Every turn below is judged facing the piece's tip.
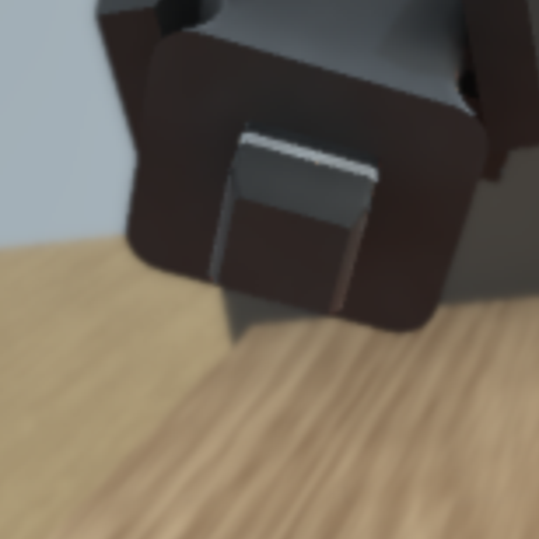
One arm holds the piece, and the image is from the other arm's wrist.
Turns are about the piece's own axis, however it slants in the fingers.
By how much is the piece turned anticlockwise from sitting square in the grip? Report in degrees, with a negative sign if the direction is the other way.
-26
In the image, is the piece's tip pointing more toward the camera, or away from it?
toward
